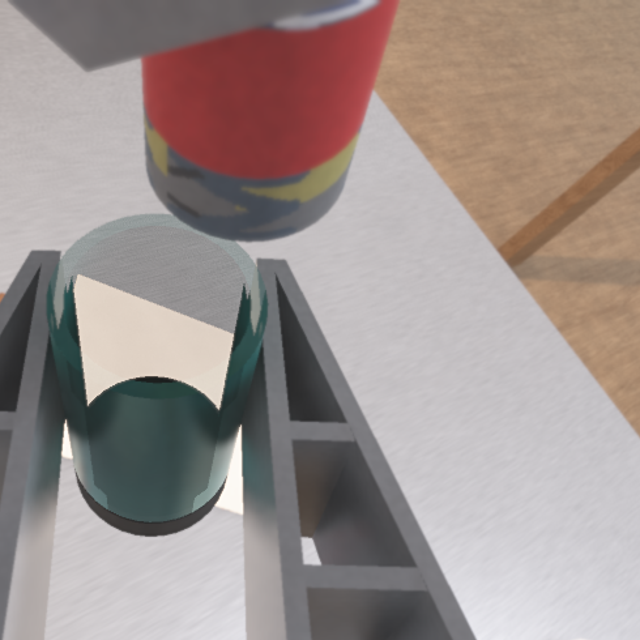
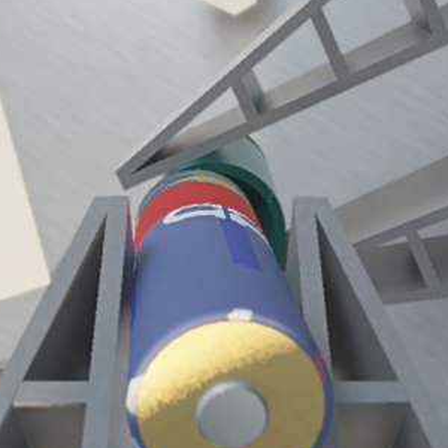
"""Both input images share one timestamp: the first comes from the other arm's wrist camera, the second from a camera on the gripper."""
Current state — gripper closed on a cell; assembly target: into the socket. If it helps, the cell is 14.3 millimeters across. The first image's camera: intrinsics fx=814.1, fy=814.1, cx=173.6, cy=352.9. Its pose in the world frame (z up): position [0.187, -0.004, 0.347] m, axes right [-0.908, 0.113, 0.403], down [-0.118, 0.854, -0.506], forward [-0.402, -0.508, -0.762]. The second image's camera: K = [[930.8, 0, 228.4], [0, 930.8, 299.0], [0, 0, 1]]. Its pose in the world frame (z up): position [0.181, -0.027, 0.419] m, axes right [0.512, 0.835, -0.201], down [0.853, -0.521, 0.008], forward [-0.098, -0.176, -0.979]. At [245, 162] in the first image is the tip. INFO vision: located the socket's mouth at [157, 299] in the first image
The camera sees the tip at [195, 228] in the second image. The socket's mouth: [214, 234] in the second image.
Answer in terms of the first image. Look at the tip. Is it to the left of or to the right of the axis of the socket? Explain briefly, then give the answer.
Tip at [245, 162], socket at [157, 299]
Gap along the axis ≈ 18.5 mm
Pushed straight in, it lands at [222, 305]
Its miss has a component of 65.3 px to the right
Scale that way ≈ 10.99 px/mm
Offset = 65.3 / 10.99 = 5.9 mm
Answer: Right
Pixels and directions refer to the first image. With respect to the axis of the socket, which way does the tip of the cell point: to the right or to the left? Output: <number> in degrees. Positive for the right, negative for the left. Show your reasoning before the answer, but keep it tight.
Tip at [245, 162]
10 mm back along its center line: [259, 52]
If it were straight, that would be at [264, 46]
The difference has a component of 4.7 px to the left
At about 16.53 px/mm, that's 4.7 / 16.53 = 0.3 mm
Its back end leans asin(0.3 / 10) = 2° that way, so its tip points to the right
Answer: 2
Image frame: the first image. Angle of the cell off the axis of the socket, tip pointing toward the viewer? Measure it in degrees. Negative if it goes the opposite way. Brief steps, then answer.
If it were straight, the cell would be seen about 44° from end-on
It's seen about 40° from end-on
Its back end leans 44 - 40 = 4° toward the viewer, so its tip points away from the viewer
Answer: -4
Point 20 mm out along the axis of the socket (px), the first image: [163, 140]
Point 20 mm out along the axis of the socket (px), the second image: [214, 276]
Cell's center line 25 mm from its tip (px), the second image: [208, 294]
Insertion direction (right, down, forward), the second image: [-0.02, -0.32, 0.95]
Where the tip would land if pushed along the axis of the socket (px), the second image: [197, 195]
